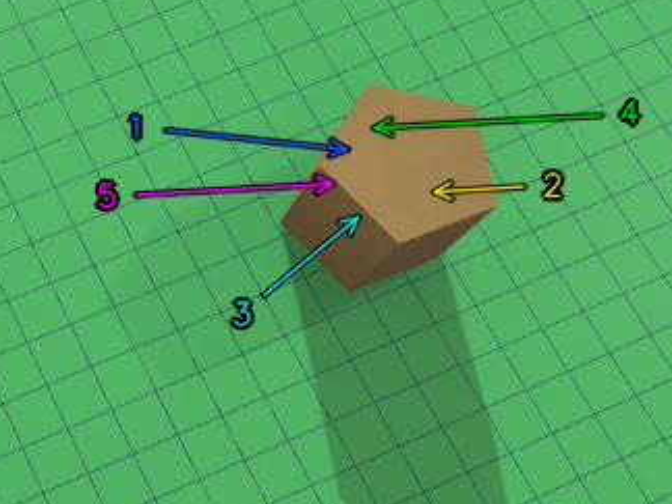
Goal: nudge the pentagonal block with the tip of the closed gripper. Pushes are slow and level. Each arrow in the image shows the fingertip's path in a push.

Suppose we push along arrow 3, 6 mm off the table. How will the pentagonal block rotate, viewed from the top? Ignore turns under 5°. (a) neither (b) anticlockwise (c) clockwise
a
